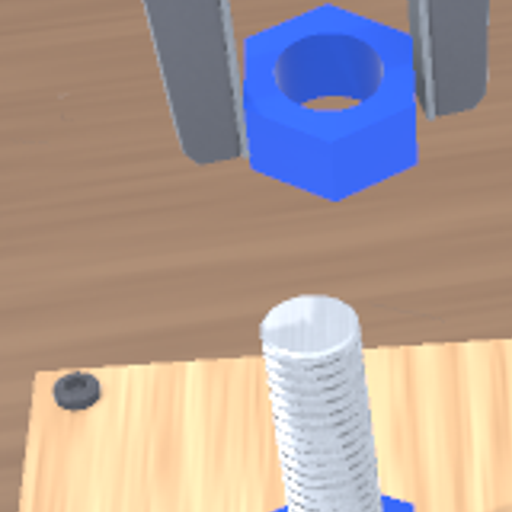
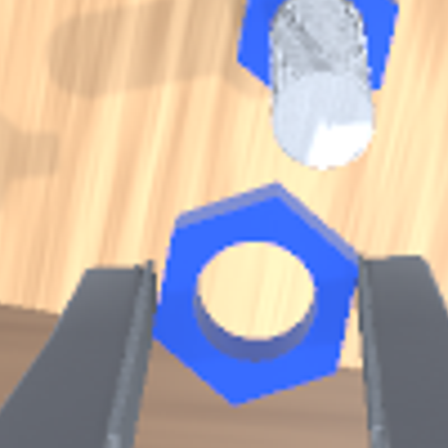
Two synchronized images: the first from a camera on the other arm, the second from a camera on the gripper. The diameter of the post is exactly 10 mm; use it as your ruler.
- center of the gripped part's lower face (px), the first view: (333,134)
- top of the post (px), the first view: (309,323)
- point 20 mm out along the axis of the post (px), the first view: (285,156)
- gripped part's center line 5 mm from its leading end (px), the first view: (331,97)
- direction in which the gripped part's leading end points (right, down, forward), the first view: [-0.06, 0.57, 0.82]
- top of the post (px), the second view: (322,121)
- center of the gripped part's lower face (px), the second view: (256,281)
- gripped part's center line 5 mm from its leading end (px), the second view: (255,293)
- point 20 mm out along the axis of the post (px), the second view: (327,198)
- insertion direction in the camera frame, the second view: [0.03, -0.39, 0.92]
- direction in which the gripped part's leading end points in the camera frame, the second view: [0.04, -0.20, 0.98]
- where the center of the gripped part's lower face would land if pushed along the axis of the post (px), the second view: (258,221)
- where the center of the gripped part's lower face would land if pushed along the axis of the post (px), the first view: (348,253)

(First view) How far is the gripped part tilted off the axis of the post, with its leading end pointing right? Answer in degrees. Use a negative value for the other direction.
-2

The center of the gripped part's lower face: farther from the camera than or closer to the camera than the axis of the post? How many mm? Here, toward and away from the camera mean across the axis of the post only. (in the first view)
farther, 10.7 mm

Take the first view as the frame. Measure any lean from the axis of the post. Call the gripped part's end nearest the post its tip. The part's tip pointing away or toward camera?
away
